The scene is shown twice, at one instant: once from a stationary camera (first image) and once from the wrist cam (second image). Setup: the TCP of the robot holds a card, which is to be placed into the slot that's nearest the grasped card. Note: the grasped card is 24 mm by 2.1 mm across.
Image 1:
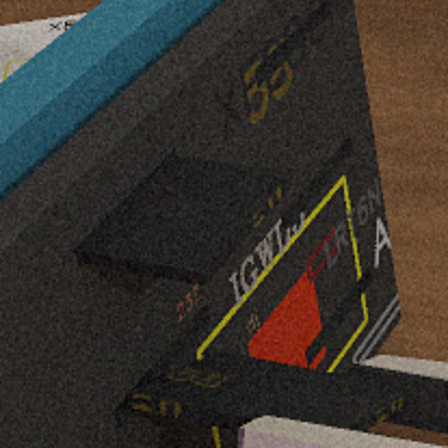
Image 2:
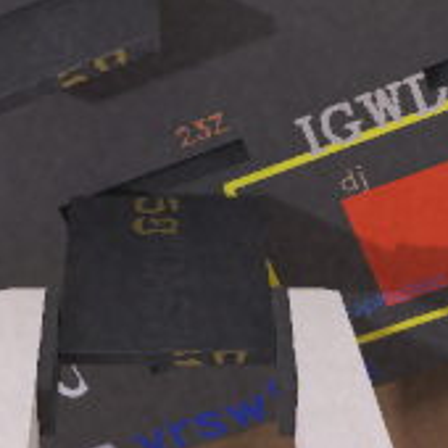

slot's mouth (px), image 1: [163, 364]
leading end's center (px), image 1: [175, 377]
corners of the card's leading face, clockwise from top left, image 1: [127, 391], [219, 350], [219, 364], [127, 406]
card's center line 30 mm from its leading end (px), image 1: [361, 416]
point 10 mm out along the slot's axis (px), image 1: [223, 376]
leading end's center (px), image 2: [165, 202]
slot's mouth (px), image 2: [153, 183]
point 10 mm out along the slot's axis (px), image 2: [153, 227]
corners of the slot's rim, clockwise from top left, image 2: [57, 207], [241, 137], [251, 159], [68, 228]
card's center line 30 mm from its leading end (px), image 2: [167, 347]
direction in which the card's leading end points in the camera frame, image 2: [-0.01, -0.60, 0.80]
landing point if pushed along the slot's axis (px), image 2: [165, 197]
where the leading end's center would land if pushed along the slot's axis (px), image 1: [168, 376]

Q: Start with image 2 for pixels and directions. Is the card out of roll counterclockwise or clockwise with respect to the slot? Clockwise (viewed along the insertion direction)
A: clockwise

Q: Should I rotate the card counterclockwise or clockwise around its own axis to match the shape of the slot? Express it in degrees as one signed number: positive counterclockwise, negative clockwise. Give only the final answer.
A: 23.6

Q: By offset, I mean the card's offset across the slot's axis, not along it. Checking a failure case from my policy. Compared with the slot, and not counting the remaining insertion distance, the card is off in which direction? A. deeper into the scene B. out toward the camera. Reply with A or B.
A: A

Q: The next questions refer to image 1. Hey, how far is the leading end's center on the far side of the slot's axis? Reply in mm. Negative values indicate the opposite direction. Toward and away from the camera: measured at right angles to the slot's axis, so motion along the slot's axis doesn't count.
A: 2

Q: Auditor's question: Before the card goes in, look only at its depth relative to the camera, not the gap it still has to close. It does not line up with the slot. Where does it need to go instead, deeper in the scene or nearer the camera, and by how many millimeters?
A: Nearer the camera, 2 mm
